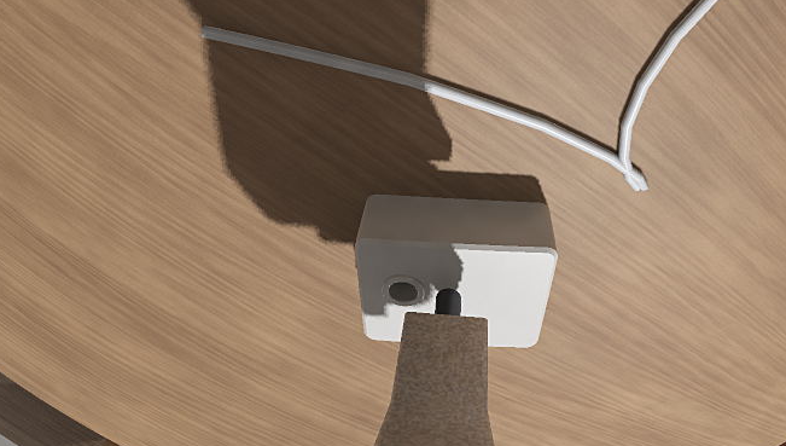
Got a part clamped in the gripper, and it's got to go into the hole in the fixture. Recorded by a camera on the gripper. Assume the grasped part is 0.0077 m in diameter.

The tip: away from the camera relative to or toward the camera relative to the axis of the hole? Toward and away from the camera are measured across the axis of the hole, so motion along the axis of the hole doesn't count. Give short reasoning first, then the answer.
Tip at (448,297), hole at (403,292)
Gap along the axis ≈ 1.8 mm
Pushed straight in, it lands at (448,292)
Its miss has a component of 4.2 px toward the camera
Scale that way ≈ 2.18 px/mm
Offset = 4.2 / 2.18 = 1.9 mm
So: Toward
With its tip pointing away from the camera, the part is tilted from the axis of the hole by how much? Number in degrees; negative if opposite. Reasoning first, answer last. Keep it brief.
If it were straight, the part would be seen about 48° from end-on
It's seen about 40° from end-on
Its rear end leans 48 - 40 = 8° toward the camera, so its tip points away from the camera
So: 8
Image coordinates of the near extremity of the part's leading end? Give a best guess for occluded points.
(449,288)
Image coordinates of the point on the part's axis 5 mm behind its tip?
(448,307)
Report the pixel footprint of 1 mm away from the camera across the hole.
2.2
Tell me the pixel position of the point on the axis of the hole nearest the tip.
(402,297)
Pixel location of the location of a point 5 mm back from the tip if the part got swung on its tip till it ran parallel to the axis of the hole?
(448,309)
